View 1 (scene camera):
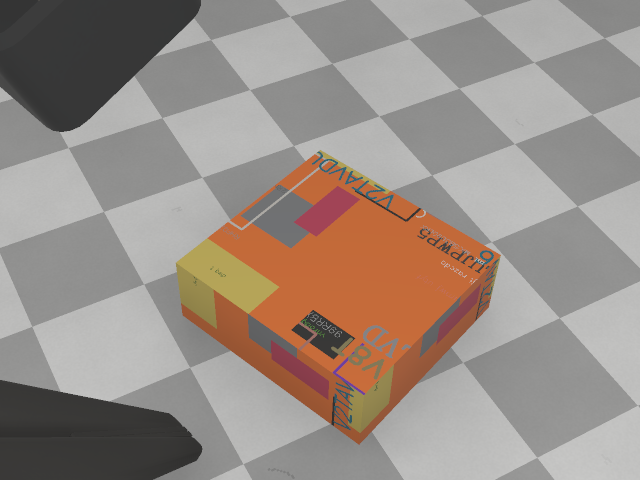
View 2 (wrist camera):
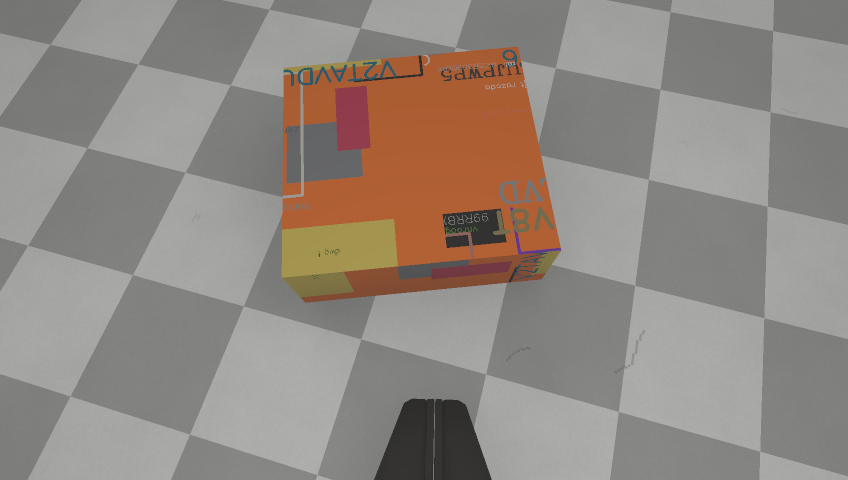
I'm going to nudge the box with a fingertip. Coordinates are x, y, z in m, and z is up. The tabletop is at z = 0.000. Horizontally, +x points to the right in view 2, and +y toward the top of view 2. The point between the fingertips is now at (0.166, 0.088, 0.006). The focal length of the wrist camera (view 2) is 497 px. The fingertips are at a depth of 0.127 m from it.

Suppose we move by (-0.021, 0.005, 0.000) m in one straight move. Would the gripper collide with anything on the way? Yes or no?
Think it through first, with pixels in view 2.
Path of the gripper's tip: (434, 404) to (353, 383)
Height above the table: 0.006 m to 0.006 m
Nothing is in the way.
Answer: No
